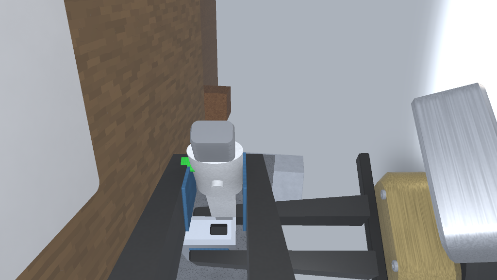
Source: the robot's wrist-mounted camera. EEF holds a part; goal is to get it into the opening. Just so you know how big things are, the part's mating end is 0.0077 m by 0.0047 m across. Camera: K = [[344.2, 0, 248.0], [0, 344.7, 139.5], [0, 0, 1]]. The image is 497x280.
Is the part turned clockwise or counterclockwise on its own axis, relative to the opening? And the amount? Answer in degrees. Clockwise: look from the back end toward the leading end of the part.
0.1 deg counterclockwise
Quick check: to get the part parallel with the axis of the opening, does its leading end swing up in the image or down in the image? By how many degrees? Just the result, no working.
0.7 deg up
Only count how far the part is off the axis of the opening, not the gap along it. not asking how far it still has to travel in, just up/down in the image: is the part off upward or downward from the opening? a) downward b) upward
b
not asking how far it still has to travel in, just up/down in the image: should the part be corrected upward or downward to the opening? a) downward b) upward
a
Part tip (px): (224, 215)
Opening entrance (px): (218, 229)
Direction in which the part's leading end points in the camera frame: [-0.02, 0.47, 0.88]
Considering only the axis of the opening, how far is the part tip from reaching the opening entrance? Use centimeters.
Hard to tell when looking along the axis: probably 1.00 to 2.90 cm. A look from the side would help.
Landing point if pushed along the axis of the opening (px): (225, 225)
